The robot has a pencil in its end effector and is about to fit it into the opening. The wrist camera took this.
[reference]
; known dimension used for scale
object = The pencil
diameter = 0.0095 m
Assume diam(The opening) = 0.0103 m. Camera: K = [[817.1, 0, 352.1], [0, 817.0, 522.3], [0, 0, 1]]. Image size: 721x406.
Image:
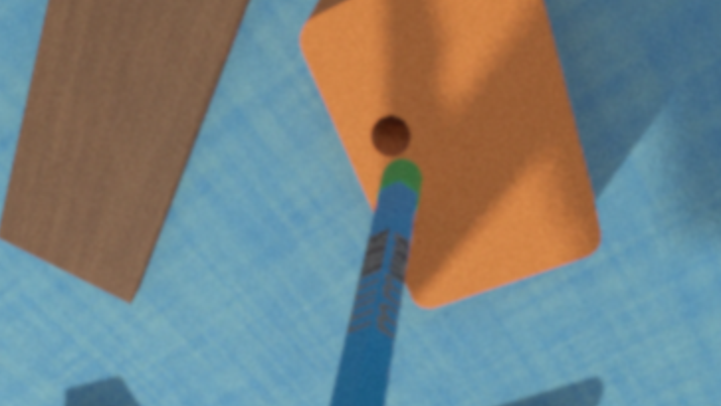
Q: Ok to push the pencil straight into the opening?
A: No. Move the pencil 4.7 mm left and 2.2 mm away from the camera. Then push it straight in.

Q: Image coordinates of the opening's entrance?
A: (390,136)

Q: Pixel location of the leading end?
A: (402,177)

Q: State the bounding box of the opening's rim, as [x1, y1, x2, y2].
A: [370, 115, 410, 156]

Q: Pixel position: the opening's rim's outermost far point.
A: (386,156)

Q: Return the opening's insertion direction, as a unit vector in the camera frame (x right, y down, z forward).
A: [0.12, -0.71, 0.69]

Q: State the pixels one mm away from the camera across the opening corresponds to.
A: 4.1

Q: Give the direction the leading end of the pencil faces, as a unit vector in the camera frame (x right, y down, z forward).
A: [0.12, -0.71, 0.69]

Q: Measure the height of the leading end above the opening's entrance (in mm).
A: 27.6 mm

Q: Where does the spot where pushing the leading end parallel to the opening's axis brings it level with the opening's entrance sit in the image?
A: (410,131)

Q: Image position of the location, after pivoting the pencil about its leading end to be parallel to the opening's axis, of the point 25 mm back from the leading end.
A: (392,228)

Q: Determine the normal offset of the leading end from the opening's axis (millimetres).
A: 5.2 mm
